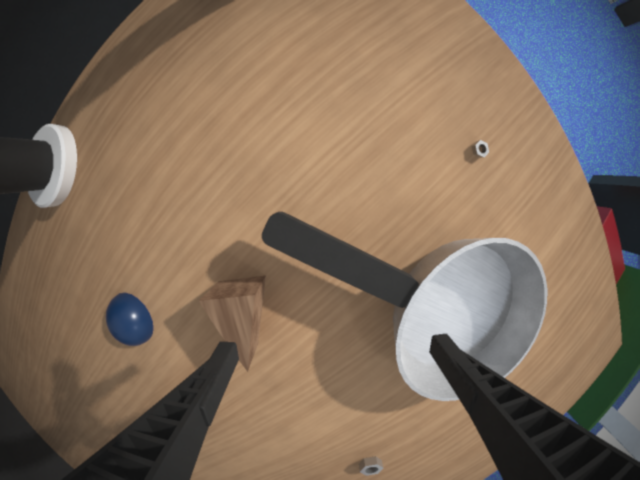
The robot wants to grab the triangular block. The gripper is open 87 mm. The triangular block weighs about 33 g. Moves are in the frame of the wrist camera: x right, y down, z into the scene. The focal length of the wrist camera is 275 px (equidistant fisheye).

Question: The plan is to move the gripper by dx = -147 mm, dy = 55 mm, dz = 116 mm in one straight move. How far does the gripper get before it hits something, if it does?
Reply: About 136 mm

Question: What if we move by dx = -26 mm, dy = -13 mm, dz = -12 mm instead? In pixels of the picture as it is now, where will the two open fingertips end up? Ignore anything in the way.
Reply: [171, 327] and [382, 330]

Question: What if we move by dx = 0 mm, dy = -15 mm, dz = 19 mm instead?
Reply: [246, 309] and [418, 304]

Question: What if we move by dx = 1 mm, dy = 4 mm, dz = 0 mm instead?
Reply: [241, 359] and [431, 351]

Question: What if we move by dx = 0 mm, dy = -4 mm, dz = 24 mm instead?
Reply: [250, 327] and [414, 322]

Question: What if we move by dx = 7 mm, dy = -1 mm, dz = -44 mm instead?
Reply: [220, 403] and [494, 382]

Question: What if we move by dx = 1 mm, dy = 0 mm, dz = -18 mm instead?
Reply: [229, 368] and [449, 358]

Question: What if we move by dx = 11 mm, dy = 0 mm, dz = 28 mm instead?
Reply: [272, 332] and [430, 325]

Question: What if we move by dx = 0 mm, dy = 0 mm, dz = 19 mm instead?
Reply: [248, 337] and [416, 331]
